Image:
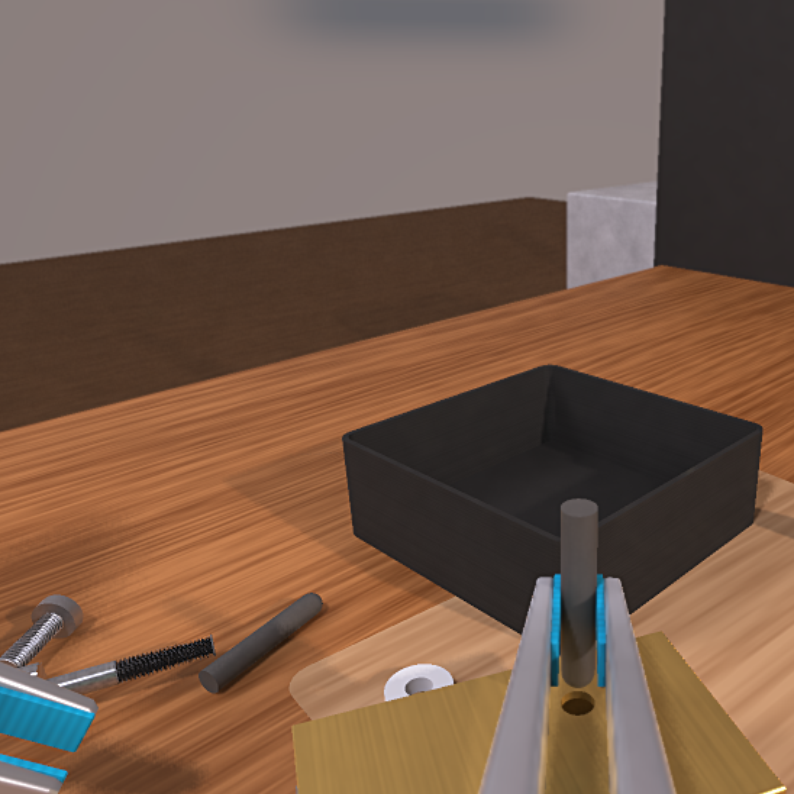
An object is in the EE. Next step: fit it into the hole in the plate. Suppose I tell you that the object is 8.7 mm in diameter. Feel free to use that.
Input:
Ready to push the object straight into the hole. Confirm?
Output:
Yes. It's lined up and straight, so guide it straight in.
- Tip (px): (577, 683)
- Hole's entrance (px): (577, 703)
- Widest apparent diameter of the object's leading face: 15 px
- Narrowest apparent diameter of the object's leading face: 11 px
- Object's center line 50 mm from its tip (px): (579, 512)
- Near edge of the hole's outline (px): (577, 715)
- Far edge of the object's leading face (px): (577, 678)
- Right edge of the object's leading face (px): (585, 683)
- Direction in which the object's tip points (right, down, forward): [0.00, 0.92, 0.39]
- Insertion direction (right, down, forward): [0.00, 0.92, 0.38]
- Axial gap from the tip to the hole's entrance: 0.0062 m
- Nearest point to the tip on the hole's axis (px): (577, 683)
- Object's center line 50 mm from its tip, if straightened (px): (579, 512)
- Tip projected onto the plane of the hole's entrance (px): (577, 702)
